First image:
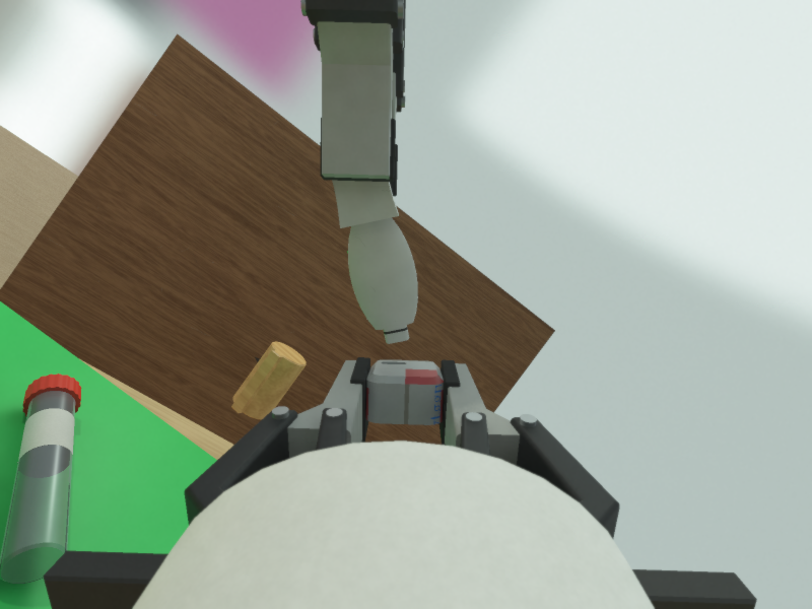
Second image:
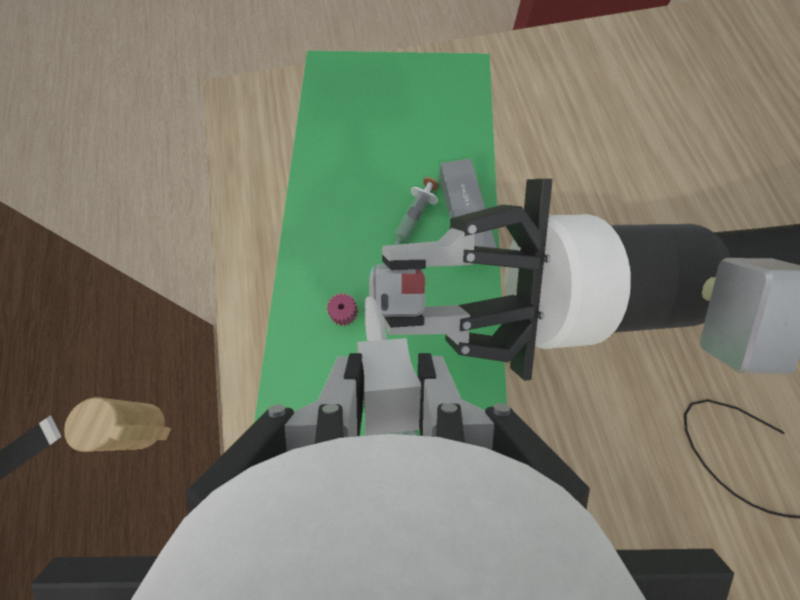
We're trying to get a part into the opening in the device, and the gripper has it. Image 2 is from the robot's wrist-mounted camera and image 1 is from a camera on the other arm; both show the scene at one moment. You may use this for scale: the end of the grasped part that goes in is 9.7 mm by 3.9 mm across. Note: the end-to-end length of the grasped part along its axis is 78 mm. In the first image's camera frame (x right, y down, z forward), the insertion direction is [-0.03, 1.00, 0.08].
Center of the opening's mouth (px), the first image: (393, 363)
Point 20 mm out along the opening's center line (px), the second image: (384, 313)
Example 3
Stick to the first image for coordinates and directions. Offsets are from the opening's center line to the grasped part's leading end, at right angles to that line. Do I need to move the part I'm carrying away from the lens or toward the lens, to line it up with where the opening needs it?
I need to move it toward the lens.
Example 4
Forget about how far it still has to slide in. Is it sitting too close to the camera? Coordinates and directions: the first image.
No
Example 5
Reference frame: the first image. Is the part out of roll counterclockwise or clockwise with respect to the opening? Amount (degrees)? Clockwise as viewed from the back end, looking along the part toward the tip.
0 degrees
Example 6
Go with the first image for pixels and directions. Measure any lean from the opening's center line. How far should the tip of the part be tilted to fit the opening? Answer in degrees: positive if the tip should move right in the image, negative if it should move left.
-14°
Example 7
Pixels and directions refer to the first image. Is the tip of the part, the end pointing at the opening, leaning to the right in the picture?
Yes
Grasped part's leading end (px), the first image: (397, 340)
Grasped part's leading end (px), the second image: (369, 304)
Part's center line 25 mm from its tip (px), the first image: (384, 281)
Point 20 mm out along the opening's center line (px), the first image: (395, 311)
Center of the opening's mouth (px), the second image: (384, 302)
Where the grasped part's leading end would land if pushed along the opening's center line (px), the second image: (370, 300)
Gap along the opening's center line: 7.5 mm
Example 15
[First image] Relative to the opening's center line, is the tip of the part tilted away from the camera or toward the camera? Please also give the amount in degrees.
9 degrees away
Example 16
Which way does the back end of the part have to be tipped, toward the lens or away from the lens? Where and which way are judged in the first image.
Away from the lens
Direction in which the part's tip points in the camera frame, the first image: [0.20, 0.95, 0.23]
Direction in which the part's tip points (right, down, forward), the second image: [-0.17, -0.48, 0.86]
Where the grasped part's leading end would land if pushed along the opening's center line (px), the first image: (397, 359)
